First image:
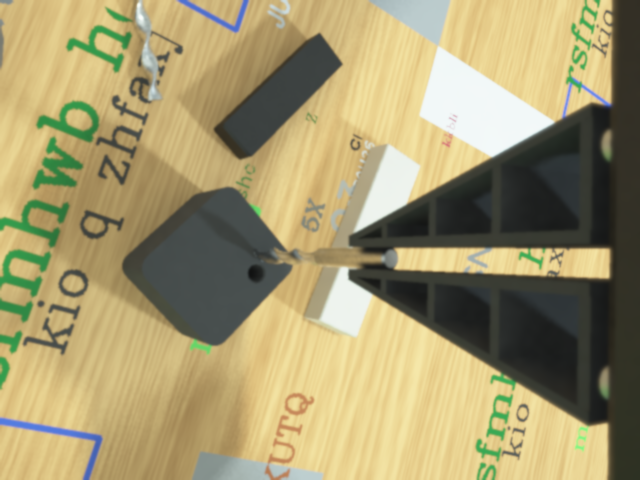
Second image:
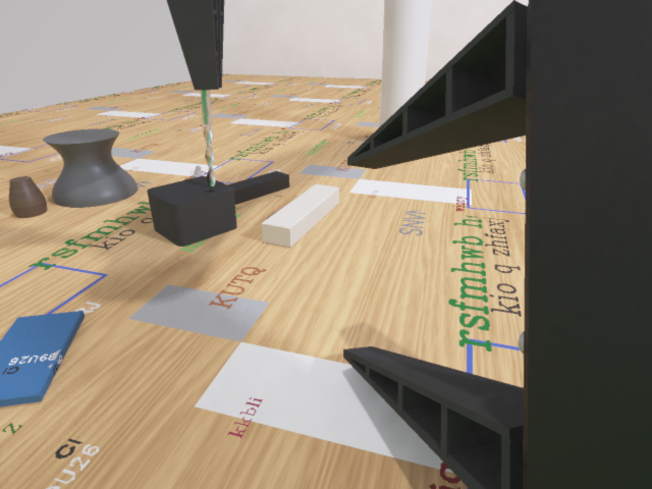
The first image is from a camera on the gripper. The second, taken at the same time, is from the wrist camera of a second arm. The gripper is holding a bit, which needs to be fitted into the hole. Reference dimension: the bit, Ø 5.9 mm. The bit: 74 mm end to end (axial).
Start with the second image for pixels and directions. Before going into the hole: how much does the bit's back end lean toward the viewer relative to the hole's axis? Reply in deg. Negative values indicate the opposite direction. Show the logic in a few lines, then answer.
If it were straight, the bit would be seen about 72° from end-on
It's seen about 71° from end-on
Its back end leans 72 - 71 = 1° toward the viewer, so its leading end points away from the viewer
Answer: 1
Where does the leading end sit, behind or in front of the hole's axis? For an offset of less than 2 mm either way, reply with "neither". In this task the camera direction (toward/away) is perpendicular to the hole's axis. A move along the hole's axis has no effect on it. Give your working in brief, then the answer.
The second image: leading end at (211, 185), hole at (209, 190)
The first image: leading end at (258, 255), hole at (256, 272)
Let g be the gap along the axis, d the offset away from the second image's camera, and s the offset to the right in the second image
s ≈ 1.8 mm
In the second image it looks 3.3 mm out along the axis: 0.95 g + 0.32 d = 3.3
In the first image it looks -6.5 mm across the axis (down is positive): -0.94 d - 0.33 s = -6.5
Solving: g = 1.4 mm, d = 6.3 mm
Answer: behind
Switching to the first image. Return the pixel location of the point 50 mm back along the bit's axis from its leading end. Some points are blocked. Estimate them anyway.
(338, 257)
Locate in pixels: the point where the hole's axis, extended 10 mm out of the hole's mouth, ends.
(268, 273)
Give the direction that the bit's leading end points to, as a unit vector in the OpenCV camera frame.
[-0.55, 0.01, 0.83]
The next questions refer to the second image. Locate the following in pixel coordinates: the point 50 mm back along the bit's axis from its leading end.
(206, 108)
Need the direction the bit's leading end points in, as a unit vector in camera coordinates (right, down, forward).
[-0.06, 0.89, 0.45]
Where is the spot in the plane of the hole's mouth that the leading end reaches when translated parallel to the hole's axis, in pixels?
(211, 187)
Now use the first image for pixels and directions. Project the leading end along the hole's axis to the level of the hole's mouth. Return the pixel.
(257, 255)
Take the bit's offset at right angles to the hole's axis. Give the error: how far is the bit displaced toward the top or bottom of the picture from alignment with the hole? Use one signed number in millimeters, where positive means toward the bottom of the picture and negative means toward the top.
-6.5 mm
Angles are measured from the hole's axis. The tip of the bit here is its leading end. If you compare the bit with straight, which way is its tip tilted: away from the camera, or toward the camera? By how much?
Toward the camera, 3 degrees
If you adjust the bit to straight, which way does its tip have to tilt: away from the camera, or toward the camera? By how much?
Away from the camera, 3 degrees
